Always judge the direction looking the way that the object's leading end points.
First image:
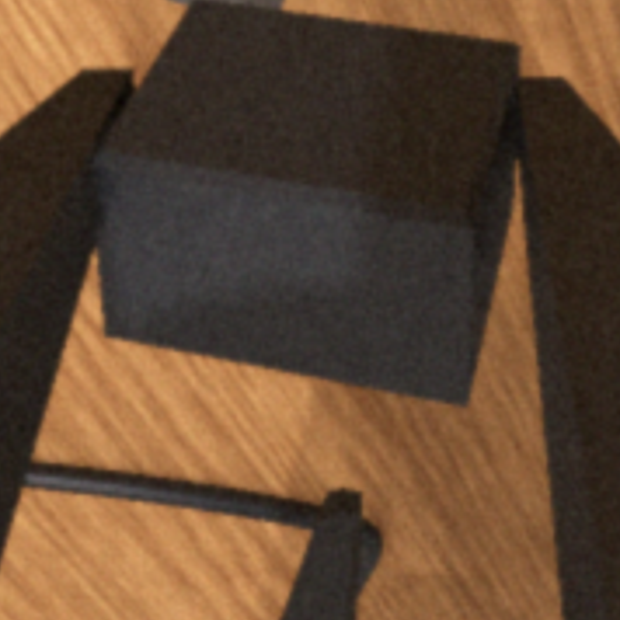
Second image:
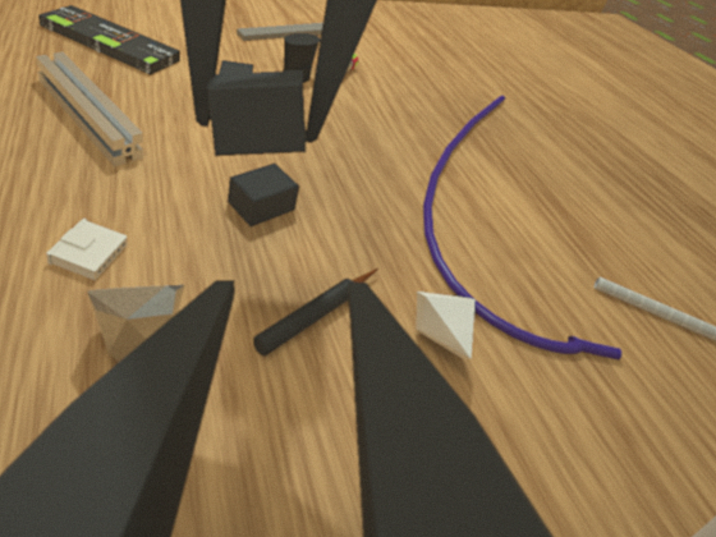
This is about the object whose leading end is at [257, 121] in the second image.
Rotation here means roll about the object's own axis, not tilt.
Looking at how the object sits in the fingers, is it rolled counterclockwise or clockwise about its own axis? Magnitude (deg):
Clockwise, 12°
